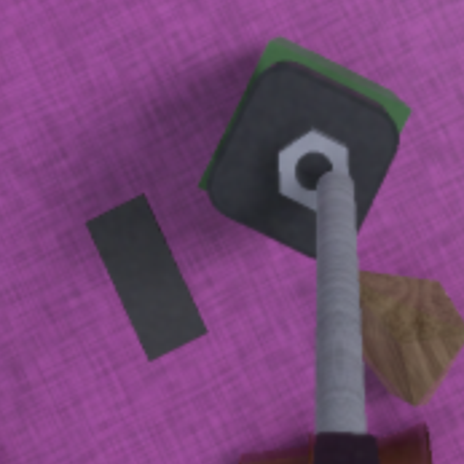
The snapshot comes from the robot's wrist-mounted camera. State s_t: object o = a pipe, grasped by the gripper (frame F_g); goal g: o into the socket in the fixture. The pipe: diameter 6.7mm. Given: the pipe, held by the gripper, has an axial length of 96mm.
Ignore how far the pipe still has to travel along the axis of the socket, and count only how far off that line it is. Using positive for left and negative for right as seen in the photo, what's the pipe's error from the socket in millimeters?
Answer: -4.0 mm
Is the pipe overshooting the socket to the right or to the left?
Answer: right
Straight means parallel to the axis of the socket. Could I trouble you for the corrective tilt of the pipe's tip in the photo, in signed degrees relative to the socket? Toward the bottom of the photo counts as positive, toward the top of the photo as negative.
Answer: +20.6°
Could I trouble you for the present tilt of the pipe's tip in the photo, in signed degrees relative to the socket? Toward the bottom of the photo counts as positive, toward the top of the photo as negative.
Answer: -20.6°
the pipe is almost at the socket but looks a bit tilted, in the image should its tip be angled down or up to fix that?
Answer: its tip should be angled down.
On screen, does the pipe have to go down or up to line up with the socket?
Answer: Up
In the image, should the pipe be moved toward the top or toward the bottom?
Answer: Top
